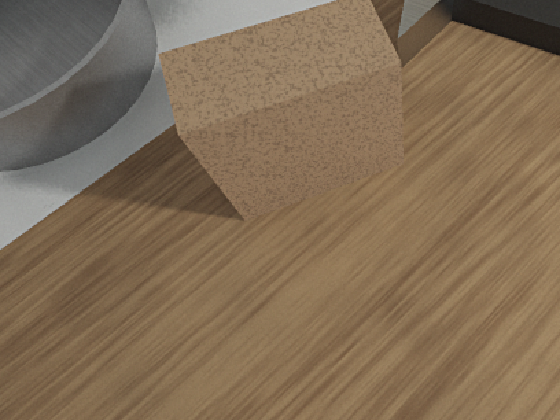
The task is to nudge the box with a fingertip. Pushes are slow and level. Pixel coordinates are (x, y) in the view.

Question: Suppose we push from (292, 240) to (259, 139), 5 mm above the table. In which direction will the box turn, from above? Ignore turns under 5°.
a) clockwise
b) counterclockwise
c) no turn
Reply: a
